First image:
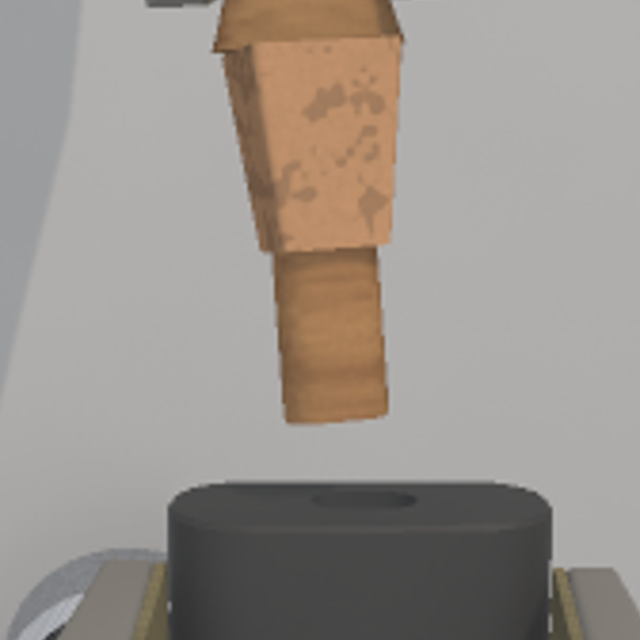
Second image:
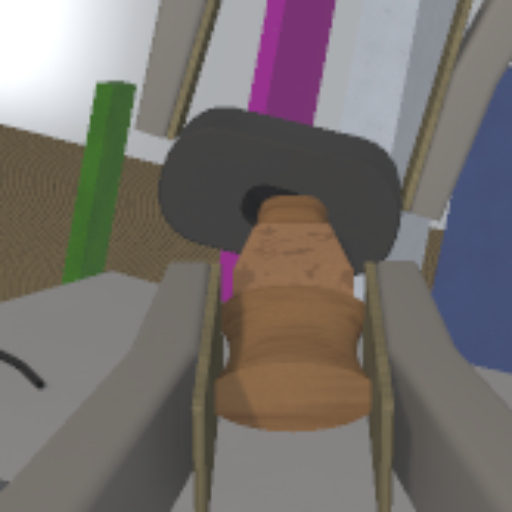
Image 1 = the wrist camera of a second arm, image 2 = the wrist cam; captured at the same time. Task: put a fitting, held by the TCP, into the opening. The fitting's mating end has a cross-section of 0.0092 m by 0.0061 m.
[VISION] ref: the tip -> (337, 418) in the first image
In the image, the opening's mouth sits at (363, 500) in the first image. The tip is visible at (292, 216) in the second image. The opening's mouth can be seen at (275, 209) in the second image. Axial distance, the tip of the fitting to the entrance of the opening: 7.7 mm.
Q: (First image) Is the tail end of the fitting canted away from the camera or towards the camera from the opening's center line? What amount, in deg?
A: Away, 5°

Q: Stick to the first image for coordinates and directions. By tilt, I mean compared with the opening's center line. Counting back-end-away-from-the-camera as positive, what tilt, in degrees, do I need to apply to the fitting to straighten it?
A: -5 degrees

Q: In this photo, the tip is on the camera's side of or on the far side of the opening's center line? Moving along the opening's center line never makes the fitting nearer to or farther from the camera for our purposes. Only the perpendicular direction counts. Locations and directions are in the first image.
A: Camera's side

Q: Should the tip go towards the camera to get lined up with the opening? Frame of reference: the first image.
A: No

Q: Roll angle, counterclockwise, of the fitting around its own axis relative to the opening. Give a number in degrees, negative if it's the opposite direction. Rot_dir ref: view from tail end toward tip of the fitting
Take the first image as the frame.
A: 13

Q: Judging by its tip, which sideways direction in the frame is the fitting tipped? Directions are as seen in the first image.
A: Right

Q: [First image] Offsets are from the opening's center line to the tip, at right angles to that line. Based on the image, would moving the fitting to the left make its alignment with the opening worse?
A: Yes

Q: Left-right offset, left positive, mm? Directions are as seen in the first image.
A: 2.4 mm
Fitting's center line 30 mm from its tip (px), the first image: (311, 72)
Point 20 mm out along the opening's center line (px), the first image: (366, 275)
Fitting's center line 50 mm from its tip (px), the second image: (293, 389)
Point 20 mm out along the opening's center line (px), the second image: (264, 250)
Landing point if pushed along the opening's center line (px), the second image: (296, 201)
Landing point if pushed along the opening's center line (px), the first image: (336, 505)
